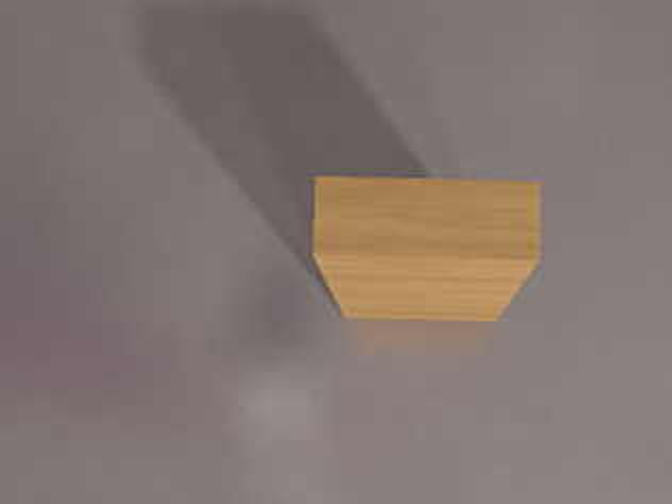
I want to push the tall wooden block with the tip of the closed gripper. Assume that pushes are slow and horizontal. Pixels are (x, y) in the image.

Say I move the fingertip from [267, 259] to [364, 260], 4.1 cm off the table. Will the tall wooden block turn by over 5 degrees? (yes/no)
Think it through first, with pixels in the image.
In the image, it goes mostly right.
The center of mass is at [423, 262].
The push's line passes through the center of mass.
Pushing right, through the center of mass, slides it with almost no turn.
Answer: no
